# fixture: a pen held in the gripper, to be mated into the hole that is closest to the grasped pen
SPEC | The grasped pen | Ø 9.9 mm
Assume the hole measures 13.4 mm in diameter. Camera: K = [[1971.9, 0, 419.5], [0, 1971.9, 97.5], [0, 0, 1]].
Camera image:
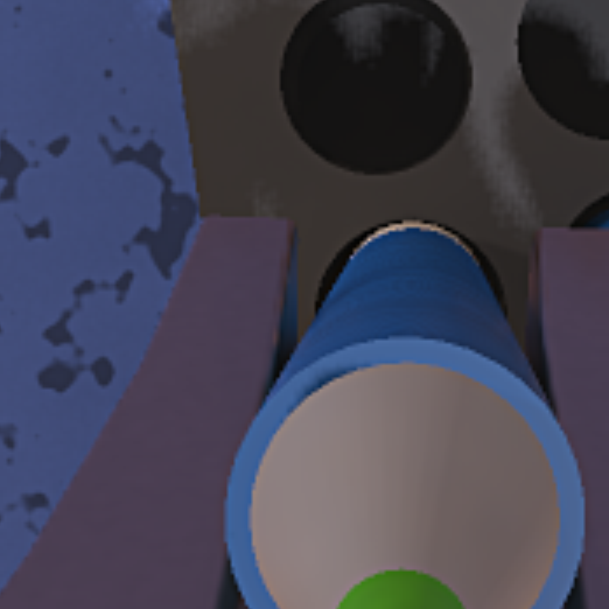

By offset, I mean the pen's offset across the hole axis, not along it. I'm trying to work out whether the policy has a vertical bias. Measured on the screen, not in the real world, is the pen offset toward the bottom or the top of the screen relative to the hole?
Top
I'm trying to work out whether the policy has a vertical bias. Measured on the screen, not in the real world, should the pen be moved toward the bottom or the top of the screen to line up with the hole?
Bottom
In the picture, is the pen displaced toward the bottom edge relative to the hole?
No
